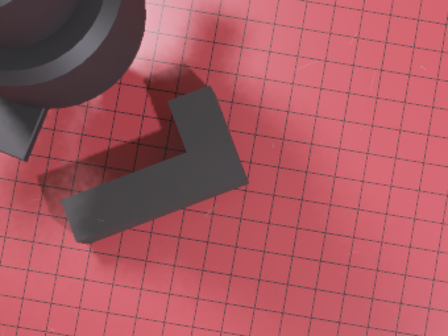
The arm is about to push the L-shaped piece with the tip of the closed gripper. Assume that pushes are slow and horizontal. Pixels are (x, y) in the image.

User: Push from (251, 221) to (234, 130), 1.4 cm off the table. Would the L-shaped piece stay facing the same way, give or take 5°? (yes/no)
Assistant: no

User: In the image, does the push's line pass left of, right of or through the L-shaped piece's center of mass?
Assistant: Right of it

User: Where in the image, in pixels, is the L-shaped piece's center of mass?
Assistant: (167, 175)

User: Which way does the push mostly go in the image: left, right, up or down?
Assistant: up
